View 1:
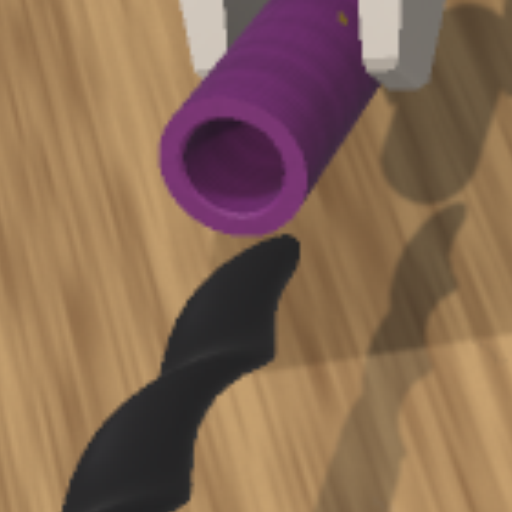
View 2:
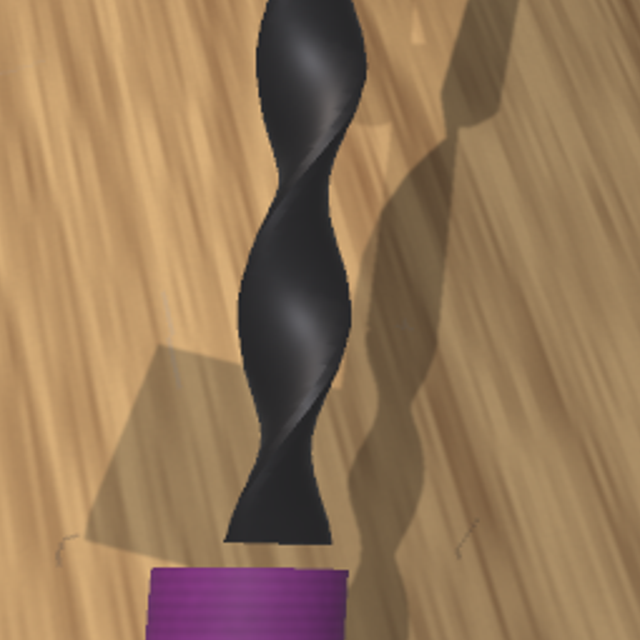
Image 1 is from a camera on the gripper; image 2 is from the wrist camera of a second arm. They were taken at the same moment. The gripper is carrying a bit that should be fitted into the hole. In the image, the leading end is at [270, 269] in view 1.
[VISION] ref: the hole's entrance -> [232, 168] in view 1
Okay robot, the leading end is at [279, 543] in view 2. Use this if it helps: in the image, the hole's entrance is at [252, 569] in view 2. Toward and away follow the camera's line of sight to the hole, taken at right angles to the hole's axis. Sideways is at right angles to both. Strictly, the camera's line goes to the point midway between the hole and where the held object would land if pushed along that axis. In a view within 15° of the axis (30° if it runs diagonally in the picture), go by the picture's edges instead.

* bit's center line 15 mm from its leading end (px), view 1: [196, 383]
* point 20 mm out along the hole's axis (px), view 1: [124, 314]
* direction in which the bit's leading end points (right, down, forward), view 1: [0.13, -0.53, 0.84]
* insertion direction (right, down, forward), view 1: [0.13, -0.53, 0.84]
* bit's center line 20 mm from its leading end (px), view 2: [301, 224]
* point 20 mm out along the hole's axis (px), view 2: [276, 225]
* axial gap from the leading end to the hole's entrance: 1.8 mm
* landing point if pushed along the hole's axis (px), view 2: [277, 572]
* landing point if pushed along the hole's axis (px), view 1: [278, 257]
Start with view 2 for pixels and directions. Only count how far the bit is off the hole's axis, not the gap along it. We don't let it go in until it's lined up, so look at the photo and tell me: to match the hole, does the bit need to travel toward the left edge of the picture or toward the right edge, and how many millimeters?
Toward the left edge, 1.4 mm
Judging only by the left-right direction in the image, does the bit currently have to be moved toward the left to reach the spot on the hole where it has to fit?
Yes
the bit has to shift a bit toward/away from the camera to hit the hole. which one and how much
toward, 6.7 mm
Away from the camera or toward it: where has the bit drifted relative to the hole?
Away from it
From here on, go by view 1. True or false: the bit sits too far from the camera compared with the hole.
True
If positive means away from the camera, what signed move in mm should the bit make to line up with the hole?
-3.8 mm
